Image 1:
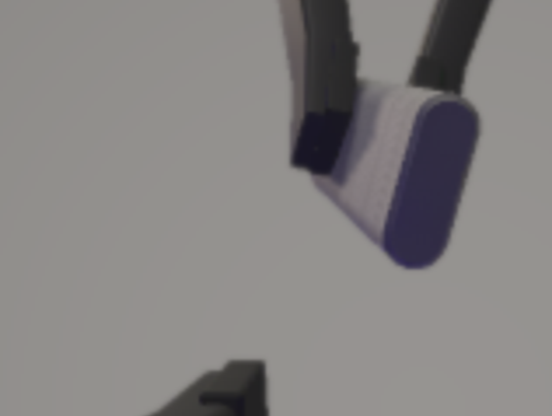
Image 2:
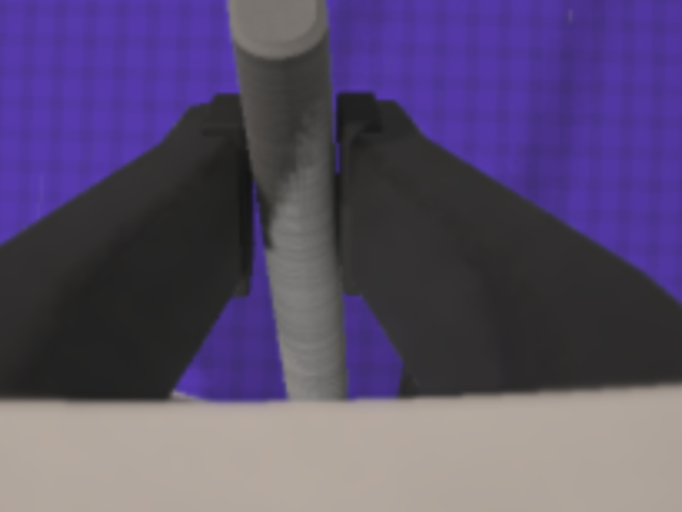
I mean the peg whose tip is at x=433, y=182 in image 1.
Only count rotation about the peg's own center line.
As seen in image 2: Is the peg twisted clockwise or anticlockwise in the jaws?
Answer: anticlockwise
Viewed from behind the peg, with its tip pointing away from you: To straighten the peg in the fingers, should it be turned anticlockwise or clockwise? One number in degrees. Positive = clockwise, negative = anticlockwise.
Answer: 4
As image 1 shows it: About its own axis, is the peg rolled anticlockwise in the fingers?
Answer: no
